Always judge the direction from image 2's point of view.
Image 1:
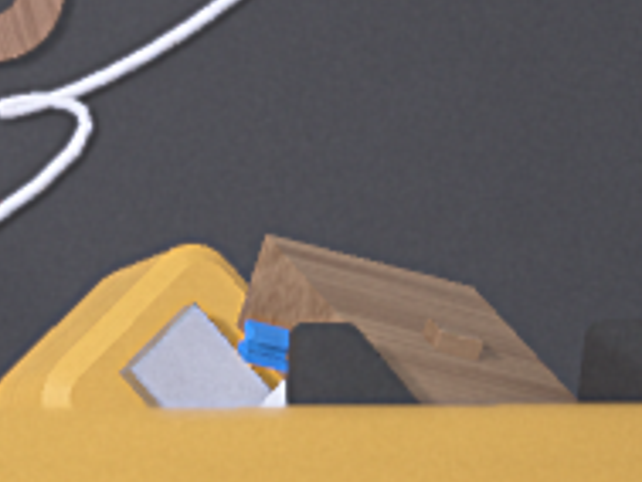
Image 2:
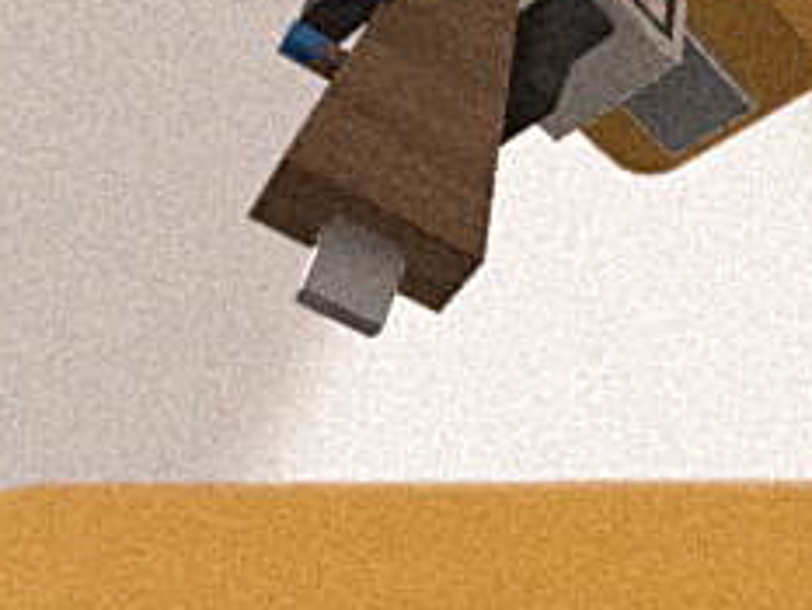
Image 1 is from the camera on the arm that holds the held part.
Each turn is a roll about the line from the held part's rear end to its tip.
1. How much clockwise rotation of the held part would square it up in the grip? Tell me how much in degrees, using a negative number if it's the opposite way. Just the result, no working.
15
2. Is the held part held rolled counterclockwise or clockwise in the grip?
counterclockwise
